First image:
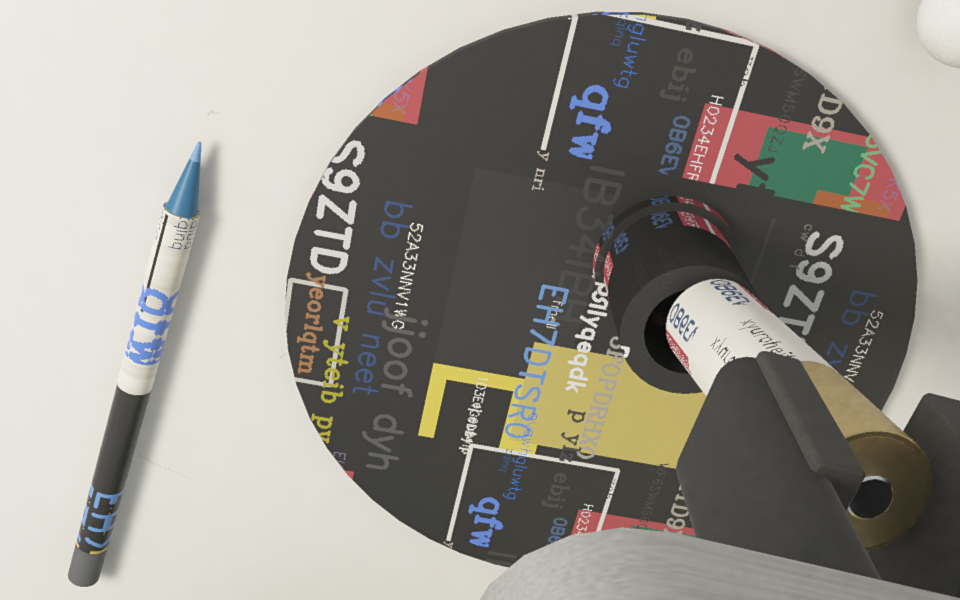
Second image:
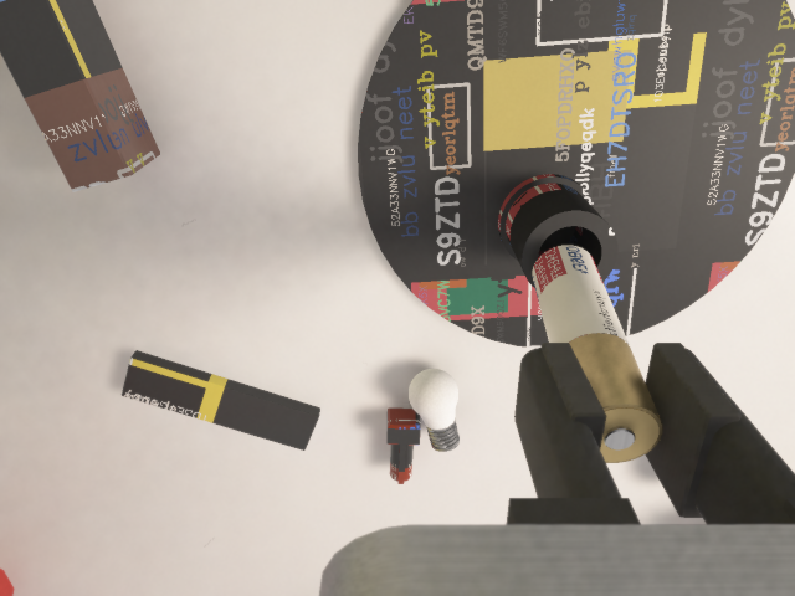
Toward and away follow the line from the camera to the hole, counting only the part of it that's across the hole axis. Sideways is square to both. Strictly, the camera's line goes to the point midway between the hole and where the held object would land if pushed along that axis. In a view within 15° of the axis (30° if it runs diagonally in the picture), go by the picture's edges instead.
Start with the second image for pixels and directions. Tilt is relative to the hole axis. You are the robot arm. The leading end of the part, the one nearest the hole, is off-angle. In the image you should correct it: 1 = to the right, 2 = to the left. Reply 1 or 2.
2

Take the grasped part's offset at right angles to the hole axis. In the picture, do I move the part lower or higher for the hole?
Move it higher in the picture.

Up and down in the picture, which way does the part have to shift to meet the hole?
Up

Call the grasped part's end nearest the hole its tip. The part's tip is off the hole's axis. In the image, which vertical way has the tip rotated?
Up

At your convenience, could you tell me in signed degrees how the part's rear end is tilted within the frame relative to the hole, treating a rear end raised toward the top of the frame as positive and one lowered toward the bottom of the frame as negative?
-9°

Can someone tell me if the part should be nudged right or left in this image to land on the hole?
It should be nudged right.

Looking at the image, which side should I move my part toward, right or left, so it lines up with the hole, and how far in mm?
Right, 2 mm

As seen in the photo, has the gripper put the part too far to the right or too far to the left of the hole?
It has put it too far to the left.
